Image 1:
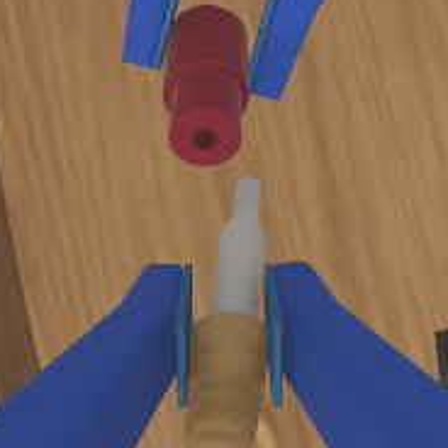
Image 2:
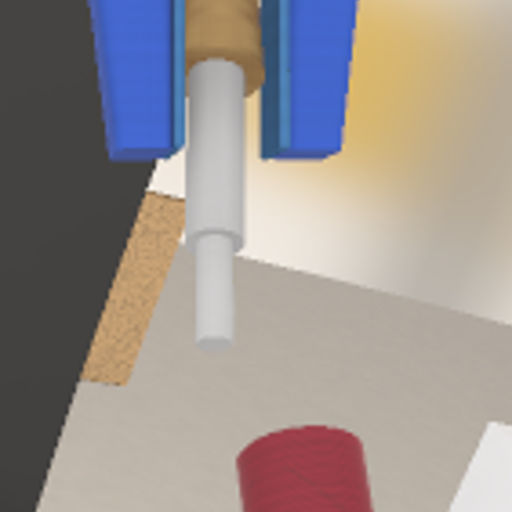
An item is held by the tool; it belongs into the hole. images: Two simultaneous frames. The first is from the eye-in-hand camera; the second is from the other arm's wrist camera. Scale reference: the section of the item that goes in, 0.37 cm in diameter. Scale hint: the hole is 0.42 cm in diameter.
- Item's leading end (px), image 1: (248, 186)
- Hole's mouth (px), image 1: (205, 139)
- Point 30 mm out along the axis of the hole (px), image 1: (202, 270)
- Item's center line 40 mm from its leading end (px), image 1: (226, 382)
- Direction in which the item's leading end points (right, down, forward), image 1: [0.06, -0.69, 0.72]
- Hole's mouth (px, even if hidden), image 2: (299, 451)
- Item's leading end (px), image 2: (214, 344)
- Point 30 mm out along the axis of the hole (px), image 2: (262, 191)
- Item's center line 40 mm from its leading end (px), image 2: (216, 23)
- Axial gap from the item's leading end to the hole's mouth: 12 mm
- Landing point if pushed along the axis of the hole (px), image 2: (227, 454)
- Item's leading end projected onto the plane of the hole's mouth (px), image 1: (247, 139)
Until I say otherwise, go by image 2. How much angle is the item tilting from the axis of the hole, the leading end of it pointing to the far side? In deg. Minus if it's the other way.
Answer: 2
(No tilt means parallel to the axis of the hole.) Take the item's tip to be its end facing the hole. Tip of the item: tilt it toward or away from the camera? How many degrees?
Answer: Toward, 2°
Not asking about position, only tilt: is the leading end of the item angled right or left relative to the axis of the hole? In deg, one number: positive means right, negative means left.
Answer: -6
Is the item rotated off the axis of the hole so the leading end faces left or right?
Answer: Left
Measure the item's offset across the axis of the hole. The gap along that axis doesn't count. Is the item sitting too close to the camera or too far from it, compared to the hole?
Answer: Too close
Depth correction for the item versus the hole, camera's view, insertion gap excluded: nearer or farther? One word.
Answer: farther
